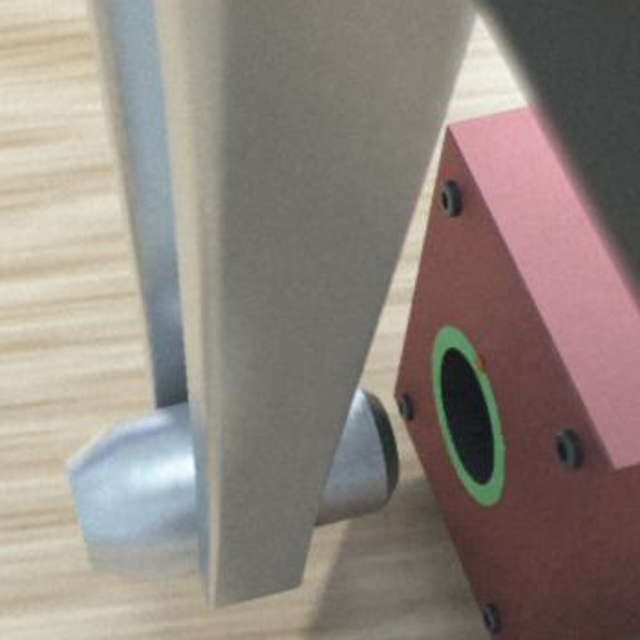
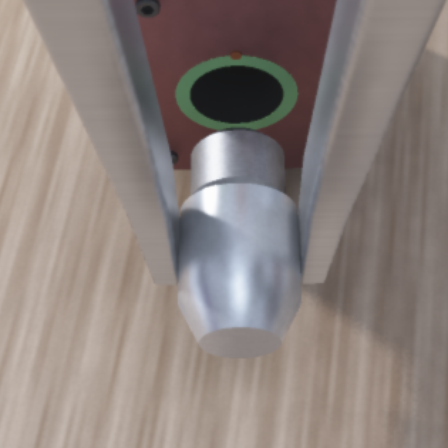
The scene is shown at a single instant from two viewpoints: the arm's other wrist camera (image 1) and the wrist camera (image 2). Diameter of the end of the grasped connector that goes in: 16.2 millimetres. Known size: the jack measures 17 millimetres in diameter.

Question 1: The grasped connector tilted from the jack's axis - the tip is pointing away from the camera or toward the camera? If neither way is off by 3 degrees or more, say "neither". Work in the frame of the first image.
neither
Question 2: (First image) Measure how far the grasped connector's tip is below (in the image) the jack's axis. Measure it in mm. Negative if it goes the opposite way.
0.4
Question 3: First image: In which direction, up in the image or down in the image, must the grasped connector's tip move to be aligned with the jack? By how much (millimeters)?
Up, 0.4 mm
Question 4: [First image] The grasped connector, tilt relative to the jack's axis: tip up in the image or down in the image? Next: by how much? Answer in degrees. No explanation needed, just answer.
0 degrees
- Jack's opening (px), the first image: (466, 416)
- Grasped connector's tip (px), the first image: (383, 440)
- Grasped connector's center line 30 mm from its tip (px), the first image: (138, 501)
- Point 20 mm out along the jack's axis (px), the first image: (306, 456)
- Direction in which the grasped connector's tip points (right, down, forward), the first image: [0.97, -0.24, 0.10]
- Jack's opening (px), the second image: (236, 95)
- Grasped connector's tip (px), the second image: (237, 146)
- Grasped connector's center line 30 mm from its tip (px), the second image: (239, 301)
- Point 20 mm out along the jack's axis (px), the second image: (237, 190)
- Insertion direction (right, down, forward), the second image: [0.00, -0.89, 0.46]
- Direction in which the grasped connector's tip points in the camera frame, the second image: [0.00, -0.88, 0.47]
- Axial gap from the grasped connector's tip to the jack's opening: 10.4 mm
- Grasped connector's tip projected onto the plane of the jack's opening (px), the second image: (236, 98)
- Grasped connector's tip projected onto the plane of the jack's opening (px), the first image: (465, 420)
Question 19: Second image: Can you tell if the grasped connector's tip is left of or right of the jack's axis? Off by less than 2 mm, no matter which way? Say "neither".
neither
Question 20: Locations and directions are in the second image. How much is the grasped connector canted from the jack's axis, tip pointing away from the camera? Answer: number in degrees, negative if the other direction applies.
1
